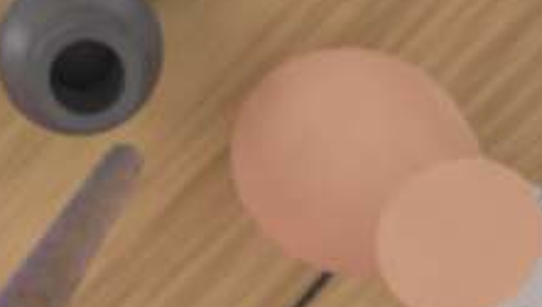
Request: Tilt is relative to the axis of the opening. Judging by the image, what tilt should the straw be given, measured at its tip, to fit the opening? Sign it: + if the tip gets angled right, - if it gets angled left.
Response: -14°
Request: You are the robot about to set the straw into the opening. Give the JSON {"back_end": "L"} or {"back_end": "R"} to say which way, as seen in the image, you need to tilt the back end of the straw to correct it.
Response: {"back_end": "R"}
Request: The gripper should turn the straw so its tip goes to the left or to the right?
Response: So the tip goes to the left.
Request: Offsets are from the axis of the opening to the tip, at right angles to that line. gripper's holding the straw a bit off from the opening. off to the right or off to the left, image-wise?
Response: to the right
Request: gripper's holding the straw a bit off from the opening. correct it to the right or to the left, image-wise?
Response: to the left
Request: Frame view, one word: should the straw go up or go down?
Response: up
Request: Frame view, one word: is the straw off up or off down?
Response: down
